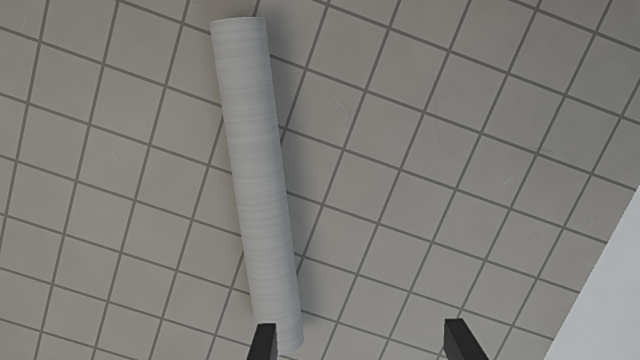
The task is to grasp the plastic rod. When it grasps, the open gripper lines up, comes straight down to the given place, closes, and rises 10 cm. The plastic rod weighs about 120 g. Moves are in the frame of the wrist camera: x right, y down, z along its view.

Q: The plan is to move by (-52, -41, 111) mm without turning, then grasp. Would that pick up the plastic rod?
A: No

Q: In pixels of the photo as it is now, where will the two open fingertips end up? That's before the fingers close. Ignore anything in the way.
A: (203, 196) and (296, 193)

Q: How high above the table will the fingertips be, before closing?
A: 27 mm

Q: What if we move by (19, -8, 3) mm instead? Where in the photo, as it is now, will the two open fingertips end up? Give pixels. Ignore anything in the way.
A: (337, 309) and (500, 305)

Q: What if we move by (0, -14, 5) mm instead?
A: (278, 290) and (439, 286)

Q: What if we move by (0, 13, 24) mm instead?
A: (283, 349) and (425, 345)

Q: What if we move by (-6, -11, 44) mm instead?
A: (272, 275) and (400, 271)

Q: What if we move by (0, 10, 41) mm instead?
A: (286, 327) and (416, 324)
